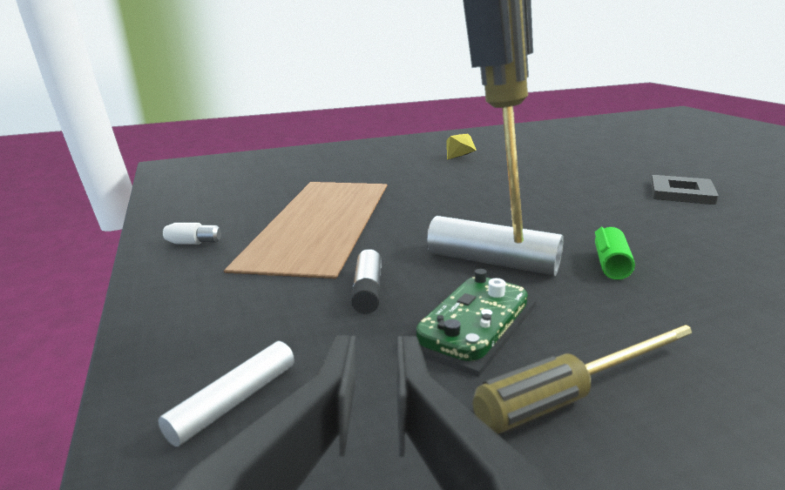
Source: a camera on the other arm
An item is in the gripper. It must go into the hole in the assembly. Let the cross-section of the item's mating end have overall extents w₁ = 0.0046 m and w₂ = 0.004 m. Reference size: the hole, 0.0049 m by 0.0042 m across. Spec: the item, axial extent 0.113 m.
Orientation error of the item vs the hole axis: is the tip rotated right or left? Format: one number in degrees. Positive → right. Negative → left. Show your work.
Tip at (518, 241)
50 mm back along its center line: (510, 139)
If it were straight, that would be at (527, 138)
The difference has a component of 16.9 px left
At about 2.3 px/mm, that's 16.9 / 2.3 = 7.3 mm
Its top leans asin(7.3 / 50) = 8° that way, so its tip points right
Answer: 8
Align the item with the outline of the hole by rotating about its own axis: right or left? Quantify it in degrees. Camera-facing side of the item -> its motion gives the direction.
Can't tell exactly from this view: somewhere between 18° left and 30° right. A closer look or another angle would help.
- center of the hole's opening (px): (497, 282)
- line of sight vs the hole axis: 62°
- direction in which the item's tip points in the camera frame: [0.16, 0.90, 0.40]
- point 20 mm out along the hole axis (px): (499, 246)
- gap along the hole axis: 23.6 mm
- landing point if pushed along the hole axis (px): (515, 284)
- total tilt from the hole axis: 8°
